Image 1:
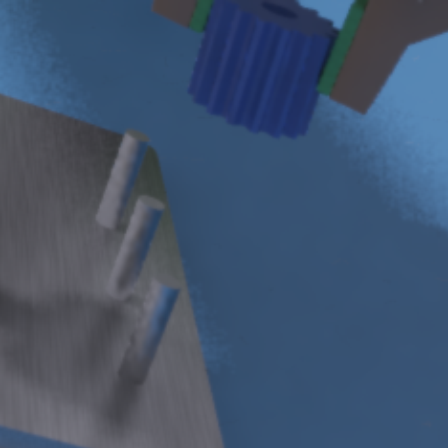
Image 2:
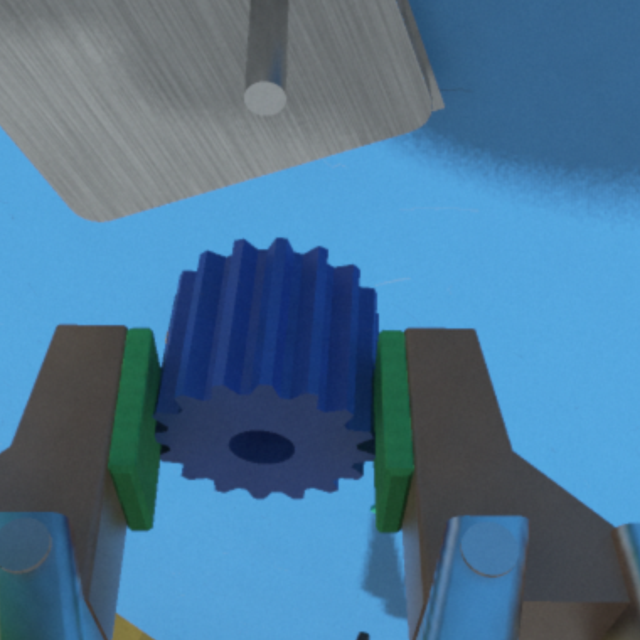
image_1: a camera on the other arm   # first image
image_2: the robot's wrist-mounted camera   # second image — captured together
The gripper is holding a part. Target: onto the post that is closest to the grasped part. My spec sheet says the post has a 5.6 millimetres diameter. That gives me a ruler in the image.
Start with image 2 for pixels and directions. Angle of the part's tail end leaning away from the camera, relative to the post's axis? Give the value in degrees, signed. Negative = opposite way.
0

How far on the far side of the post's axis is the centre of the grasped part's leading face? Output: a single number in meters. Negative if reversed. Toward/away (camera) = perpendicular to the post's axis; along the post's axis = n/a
0.000

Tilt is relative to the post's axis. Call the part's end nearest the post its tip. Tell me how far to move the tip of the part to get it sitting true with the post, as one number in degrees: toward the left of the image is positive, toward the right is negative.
4°

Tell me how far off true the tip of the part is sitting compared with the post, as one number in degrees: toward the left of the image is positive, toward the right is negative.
-4°
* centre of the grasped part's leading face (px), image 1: (247, 110)
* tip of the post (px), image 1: (167, 280)
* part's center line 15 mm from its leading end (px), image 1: (274, 27)
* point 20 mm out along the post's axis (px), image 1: (204, 185)
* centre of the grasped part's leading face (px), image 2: (277, 307)
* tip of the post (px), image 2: (265, 99)
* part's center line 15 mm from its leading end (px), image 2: (264, 422)
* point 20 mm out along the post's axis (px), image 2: (260, 206)
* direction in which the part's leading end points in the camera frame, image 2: [0.07, -0.81, 0.58]
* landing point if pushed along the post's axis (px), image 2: (283, 97)
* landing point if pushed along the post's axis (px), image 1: (179, 285)
